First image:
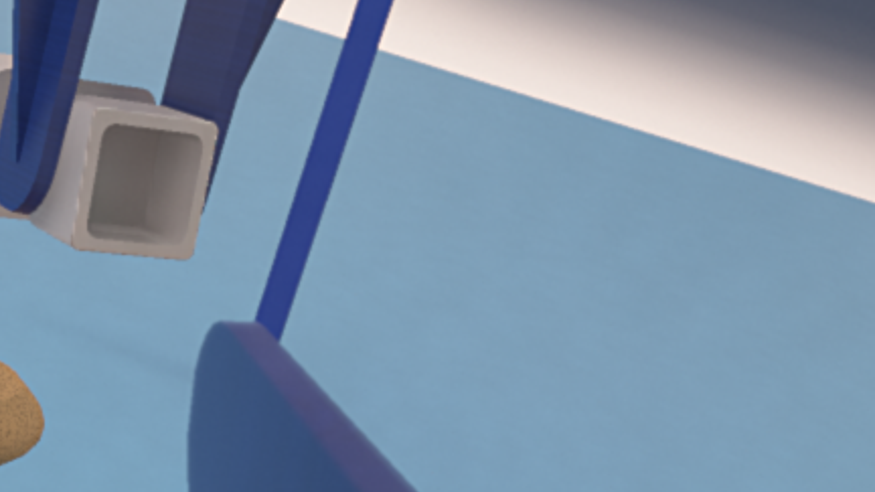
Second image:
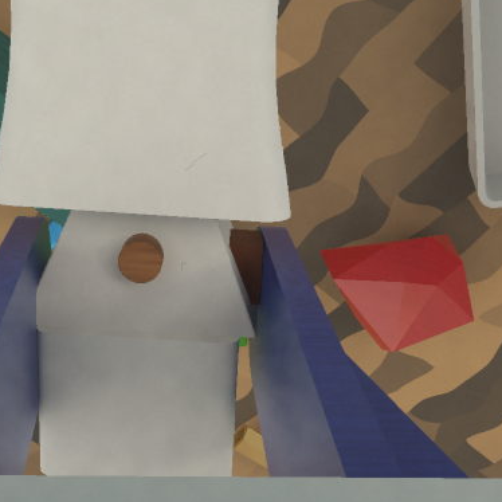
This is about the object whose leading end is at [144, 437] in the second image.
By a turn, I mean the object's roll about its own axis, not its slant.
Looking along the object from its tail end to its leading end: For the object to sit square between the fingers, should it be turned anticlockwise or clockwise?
anticlockwise
